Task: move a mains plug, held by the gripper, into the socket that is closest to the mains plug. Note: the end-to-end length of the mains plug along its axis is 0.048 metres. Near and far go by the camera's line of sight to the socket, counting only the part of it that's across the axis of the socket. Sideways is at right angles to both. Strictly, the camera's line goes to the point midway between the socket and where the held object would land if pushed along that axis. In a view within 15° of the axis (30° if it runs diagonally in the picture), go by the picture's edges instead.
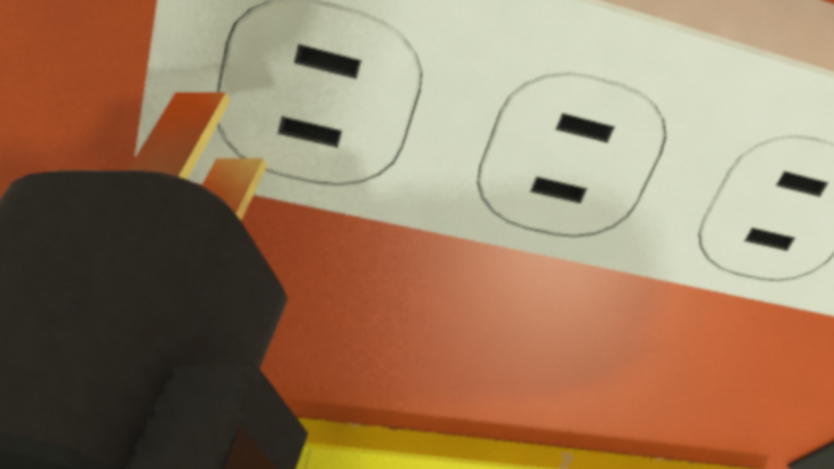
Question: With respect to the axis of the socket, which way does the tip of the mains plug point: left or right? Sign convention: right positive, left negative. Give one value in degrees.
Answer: 1

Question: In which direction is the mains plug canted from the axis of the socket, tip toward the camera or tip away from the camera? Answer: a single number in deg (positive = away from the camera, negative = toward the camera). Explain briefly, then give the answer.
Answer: If it were straight, the mains plug would be seen about 42° from end-on
It's seen about 55° from end-on
Its back end leans 55 - 42 = 13° away from the camera, so its tip points toward the camera
Final answer: -13

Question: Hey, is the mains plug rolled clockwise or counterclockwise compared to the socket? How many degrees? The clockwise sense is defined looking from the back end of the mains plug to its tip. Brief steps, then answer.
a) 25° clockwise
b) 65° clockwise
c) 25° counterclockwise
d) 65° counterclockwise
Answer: Across its tip, its midline runs from x=199, y=128 to x=248, y=128
Matched to the socket, that would run from x=198, y=121 to x=250, y=135
So it's rolled about 25° counterclockwise
Final answer: c

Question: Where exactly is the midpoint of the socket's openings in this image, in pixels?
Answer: x=318, y=97

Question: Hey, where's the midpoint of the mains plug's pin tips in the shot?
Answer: x=224, y=128

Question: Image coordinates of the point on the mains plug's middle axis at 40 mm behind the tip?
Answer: x=58, y=432

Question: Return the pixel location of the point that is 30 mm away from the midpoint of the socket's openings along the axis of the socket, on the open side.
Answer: x=251, y=253

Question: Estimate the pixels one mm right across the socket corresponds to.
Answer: 7.8

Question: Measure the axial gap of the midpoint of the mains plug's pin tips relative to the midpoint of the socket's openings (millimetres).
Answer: 8.4 mm

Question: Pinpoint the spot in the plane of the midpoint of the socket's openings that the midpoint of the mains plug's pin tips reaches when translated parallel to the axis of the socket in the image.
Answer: x=245, y=90
